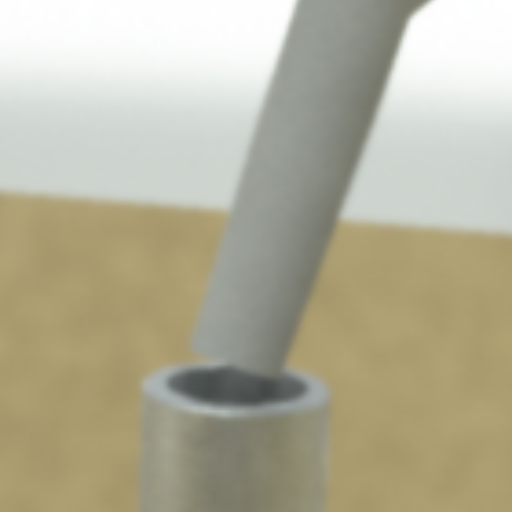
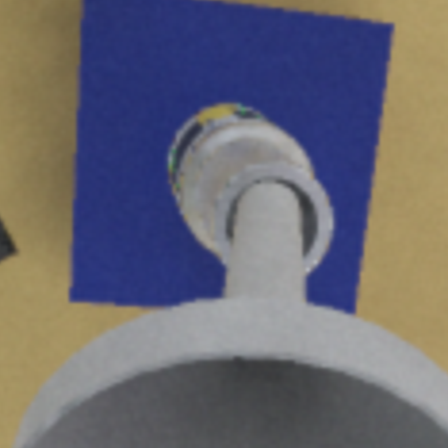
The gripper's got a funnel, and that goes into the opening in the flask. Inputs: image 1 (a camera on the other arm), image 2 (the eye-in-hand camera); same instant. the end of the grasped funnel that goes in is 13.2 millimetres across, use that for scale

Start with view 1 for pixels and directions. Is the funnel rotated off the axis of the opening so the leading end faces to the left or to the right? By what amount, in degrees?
Left, 16°
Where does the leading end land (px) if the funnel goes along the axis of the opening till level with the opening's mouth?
(232, 392)
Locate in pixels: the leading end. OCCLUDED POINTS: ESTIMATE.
(234, 364)
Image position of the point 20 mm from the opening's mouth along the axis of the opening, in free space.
(245, 209)
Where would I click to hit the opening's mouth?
(237, 385)
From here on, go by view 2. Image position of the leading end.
(268, 211)
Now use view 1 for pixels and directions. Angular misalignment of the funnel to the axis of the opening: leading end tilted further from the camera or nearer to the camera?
Nearer
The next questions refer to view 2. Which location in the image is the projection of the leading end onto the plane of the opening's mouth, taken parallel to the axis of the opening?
(266, 207)
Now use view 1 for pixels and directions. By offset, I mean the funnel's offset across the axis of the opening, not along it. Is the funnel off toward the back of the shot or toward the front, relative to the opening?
Toward the front
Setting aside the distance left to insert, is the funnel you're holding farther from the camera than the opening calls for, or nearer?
Nearer
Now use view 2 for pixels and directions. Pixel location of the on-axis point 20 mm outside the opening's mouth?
(290, 249)
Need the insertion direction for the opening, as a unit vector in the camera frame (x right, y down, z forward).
[-0.16, -0.40, 0.90]
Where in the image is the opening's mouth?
(272, 225)
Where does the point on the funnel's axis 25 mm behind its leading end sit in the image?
(265, 287)
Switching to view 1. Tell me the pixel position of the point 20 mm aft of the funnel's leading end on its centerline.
(291, 191)
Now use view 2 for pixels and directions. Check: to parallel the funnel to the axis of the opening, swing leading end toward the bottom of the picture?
Yes
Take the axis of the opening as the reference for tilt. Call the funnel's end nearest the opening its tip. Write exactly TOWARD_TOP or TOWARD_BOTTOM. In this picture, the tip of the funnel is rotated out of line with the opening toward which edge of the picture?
TOWARD_TOP
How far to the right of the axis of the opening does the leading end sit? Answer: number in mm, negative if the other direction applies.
-1.1
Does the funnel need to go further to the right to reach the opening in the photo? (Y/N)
Y
